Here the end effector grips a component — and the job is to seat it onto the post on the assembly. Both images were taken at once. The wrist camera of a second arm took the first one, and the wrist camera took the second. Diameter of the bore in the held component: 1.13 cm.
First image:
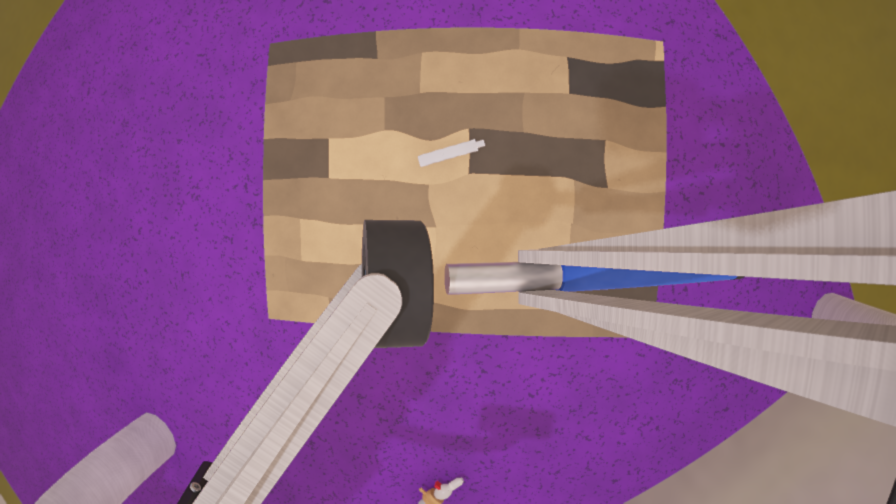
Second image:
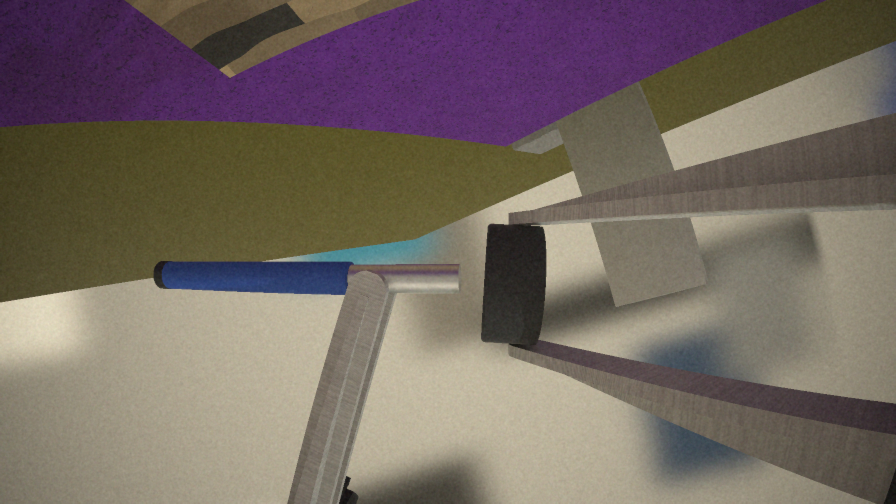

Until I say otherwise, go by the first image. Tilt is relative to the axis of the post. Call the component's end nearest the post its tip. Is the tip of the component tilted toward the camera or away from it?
away

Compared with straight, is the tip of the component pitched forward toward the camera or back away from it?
The tip is pitched back away from the camera.

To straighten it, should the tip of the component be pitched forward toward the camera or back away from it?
The tip should be pitched forward toward the camera.

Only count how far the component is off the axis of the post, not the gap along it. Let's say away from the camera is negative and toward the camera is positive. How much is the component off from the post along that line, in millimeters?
+1.1 mm

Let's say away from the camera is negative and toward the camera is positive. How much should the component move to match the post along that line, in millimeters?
-1.1 mm

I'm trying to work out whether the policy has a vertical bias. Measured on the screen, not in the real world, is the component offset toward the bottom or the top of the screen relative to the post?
Bottom

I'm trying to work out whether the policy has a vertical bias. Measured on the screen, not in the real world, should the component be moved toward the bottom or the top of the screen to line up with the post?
Top
